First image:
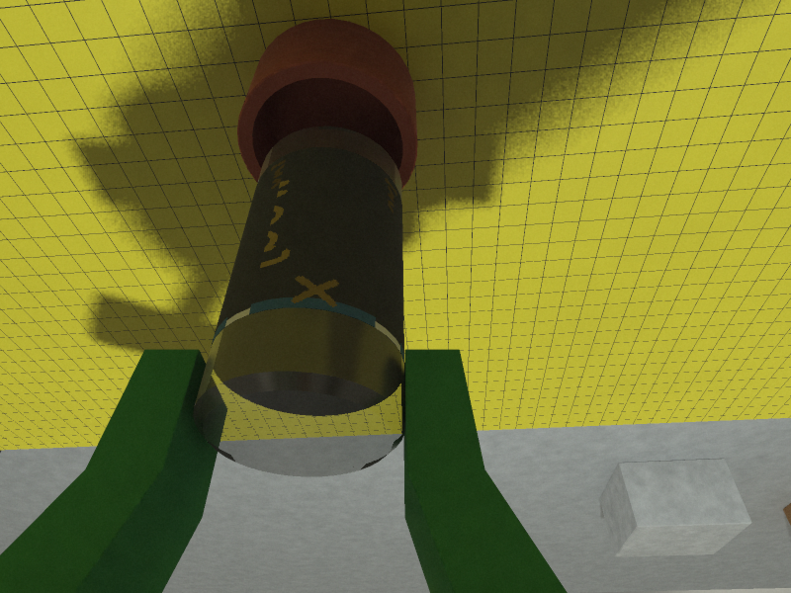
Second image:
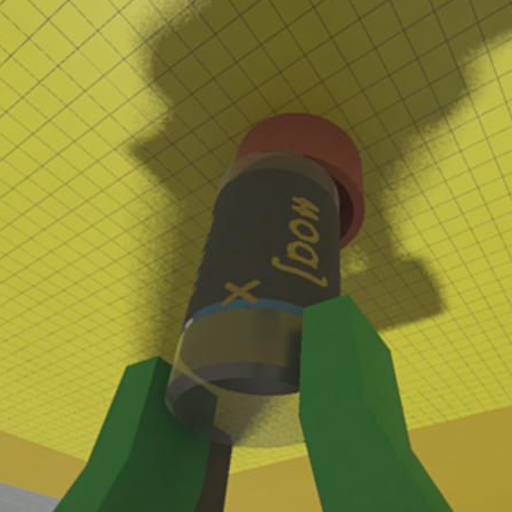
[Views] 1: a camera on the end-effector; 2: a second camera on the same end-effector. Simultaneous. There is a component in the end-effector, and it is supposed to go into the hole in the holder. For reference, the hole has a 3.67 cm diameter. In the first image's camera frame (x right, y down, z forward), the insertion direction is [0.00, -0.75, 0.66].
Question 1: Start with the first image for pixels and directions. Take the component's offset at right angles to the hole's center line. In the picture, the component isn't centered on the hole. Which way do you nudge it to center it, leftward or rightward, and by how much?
Leftward, 2.2 mm
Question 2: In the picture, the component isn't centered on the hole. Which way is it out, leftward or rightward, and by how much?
Rightward, 2.2 mm
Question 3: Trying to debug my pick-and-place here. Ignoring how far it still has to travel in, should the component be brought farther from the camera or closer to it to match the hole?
Closer
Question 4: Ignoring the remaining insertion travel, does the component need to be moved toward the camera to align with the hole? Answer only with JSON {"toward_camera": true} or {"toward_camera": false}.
{"toward_camera": true}
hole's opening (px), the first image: [328, 150]
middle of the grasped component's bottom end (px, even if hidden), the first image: [332, 184]
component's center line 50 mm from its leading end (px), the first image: [312, 342]
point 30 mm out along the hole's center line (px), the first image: [316, 232]
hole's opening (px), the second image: [295, 213]
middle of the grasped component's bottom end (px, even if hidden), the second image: [279, 197]
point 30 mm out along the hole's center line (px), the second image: [290, 285]
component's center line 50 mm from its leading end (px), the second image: [263, 334]
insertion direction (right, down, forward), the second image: [0.00, -0.75, 0.66]
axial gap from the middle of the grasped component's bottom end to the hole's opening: 1.9 mm
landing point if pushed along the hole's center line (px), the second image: [280, 193]
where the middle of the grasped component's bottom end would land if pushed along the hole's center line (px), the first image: [333, 180]
